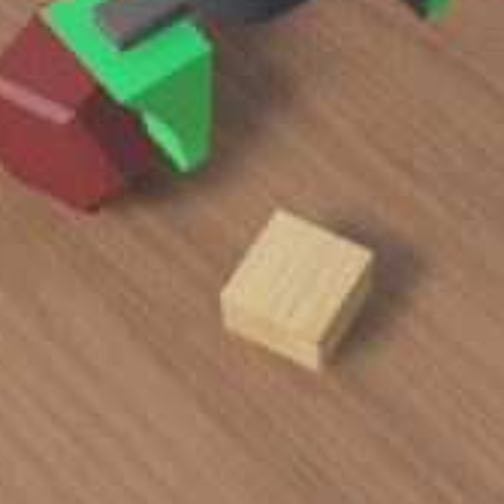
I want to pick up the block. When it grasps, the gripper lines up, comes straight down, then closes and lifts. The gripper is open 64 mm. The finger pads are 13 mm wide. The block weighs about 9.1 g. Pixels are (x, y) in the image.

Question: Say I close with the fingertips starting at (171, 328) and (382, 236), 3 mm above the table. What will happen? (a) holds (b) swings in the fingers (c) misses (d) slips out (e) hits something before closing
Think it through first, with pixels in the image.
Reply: Way in: clear.
The fingers overlap it by 14 mm from their tips.
Width at the pads: 38 mm
Once gripped, the pads press on it about 10° from head-on.
Weight: about 9.1 g
Center of mass: (298, 290), 8 mm horizontally from the middle of where it's gripped
The pads can hold that.
Answer: a
